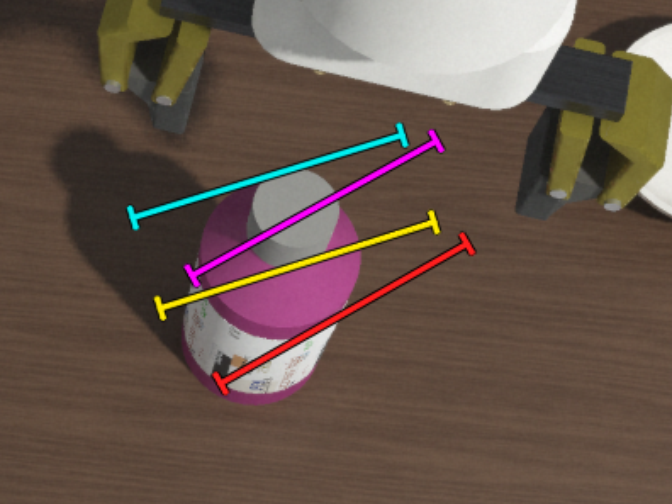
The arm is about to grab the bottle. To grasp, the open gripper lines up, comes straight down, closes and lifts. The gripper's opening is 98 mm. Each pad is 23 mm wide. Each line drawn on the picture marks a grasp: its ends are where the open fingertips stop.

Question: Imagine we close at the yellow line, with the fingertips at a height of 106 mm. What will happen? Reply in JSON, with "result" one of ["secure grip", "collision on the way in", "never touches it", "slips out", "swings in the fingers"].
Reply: {"result": "secure grip"}
